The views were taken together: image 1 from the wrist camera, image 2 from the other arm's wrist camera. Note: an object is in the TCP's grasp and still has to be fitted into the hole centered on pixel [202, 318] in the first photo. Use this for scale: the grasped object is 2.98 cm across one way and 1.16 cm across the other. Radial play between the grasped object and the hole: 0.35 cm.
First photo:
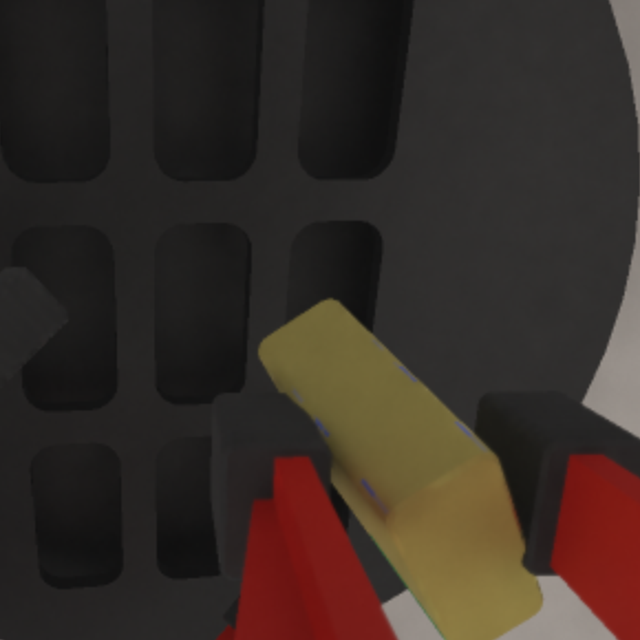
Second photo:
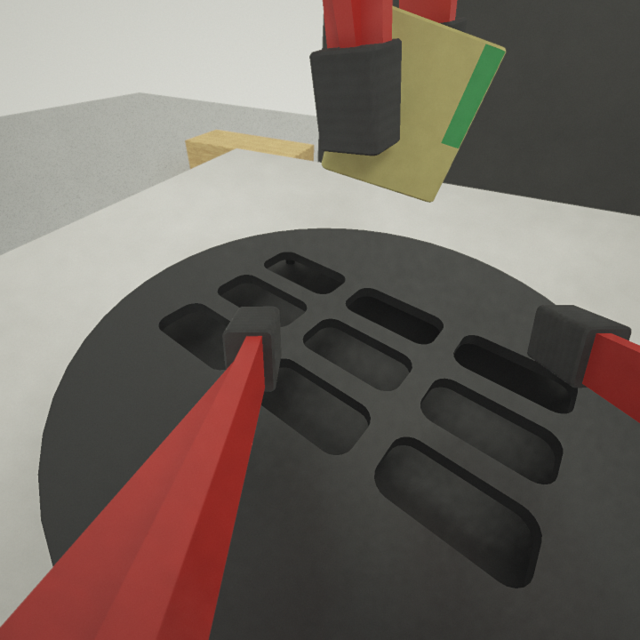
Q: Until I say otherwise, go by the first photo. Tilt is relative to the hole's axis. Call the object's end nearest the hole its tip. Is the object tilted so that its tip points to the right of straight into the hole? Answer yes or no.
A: no
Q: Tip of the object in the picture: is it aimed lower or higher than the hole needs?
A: higher
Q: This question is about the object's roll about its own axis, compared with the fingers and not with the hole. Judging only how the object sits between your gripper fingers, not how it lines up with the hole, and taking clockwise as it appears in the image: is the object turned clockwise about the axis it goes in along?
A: No
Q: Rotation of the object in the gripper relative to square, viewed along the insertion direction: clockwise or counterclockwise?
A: Counterclockwise
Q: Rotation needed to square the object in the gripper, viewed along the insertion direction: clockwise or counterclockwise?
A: Clockwise
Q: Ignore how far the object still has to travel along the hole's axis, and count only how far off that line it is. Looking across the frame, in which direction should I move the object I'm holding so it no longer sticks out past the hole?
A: To the left.
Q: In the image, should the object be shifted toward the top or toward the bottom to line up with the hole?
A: Toward the bottom
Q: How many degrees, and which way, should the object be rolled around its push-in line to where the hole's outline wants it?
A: 31° clockwise.
